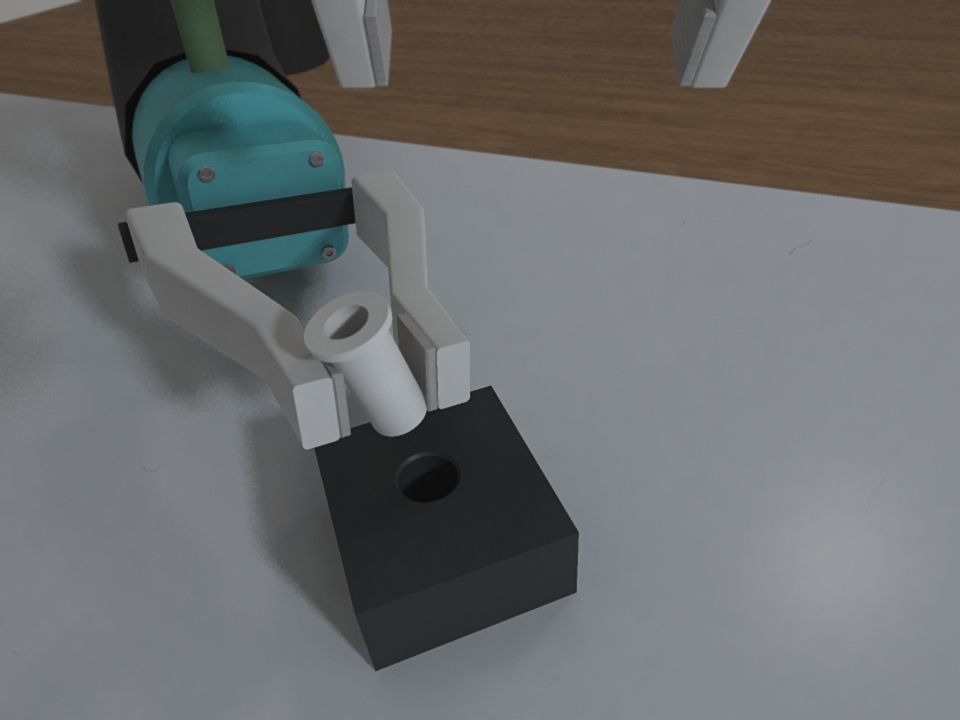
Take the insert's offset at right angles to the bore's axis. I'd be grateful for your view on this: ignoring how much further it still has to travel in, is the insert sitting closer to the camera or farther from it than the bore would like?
farther

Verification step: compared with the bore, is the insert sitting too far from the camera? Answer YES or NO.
YES

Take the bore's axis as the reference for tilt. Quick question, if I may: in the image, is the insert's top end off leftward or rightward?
It is off 13° leftward.

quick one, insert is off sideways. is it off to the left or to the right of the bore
to the left

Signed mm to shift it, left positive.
-3 mm

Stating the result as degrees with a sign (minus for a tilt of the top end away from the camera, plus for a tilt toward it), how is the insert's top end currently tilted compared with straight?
+3°

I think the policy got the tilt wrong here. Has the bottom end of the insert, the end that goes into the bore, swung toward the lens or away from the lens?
away
